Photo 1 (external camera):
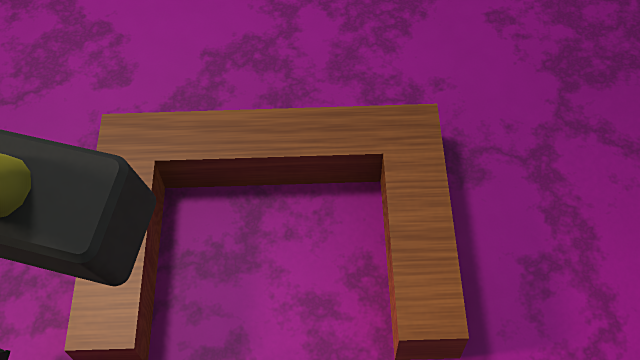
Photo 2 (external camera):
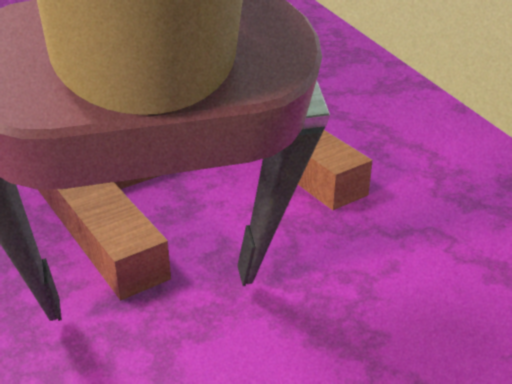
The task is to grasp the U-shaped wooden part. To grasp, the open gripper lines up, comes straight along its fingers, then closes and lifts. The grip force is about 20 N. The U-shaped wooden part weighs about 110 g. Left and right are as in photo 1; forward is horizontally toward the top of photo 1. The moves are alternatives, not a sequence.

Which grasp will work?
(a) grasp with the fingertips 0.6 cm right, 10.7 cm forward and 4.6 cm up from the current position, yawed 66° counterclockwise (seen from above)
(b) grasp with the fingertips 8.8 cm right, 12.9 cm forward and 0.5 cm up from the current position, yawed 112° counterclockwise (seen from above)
(b)
